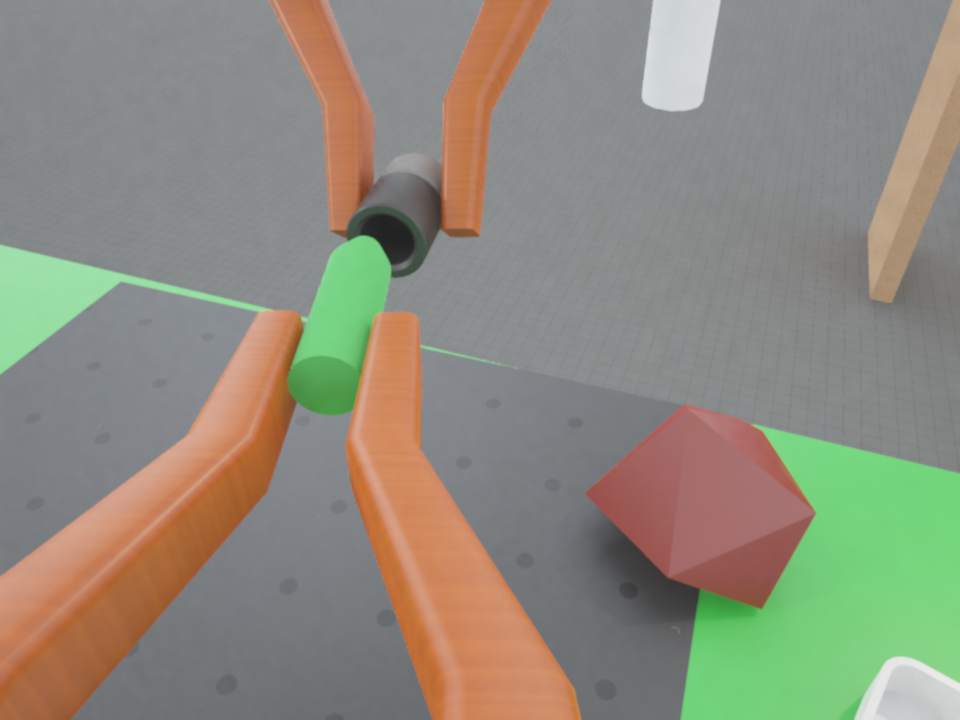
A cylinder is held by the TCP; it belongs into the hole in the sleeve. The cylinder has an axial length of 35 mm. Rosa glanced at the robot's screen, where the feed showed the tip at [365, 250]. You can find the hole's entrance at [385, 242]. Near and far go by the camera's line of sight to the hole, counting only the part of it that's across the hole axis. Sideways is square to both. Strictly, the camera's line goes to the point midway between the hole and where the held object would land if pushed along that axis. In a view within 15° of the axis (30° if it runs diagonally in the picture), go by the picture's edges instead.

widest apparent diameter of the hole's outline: 57 px
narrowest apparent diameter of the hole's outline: 46 px
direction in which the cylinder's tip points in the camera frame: [0.02, -0.61, 0.79]
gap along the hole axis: 11.1 mm
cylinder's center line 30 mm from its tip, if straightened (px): [295, 359]
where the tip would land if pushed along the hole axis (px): [384, 219]
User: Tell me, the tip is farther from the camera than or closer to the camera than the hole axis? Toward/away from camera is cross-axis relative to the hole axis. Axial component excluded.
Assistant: closer
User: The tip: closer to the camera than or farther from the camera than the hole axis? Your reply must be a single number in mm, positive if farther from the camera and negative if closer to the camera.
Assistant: -4.0
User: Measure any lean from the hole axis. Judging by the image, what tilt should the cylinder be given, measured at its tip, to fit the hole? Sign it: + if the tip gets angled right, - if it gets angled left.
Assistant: 8°
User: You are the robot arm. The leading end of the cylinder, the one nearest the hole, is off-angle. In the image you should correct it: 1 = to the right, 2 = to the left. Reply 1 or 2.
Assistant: 1
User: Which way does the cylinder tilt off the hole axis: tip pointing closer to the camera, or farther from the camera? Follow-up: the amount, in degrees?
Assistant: farther, 6°
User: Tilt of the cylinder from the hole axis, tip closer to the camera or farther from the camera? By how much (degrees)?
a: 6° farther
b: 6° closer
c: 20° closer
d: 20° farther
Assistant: a
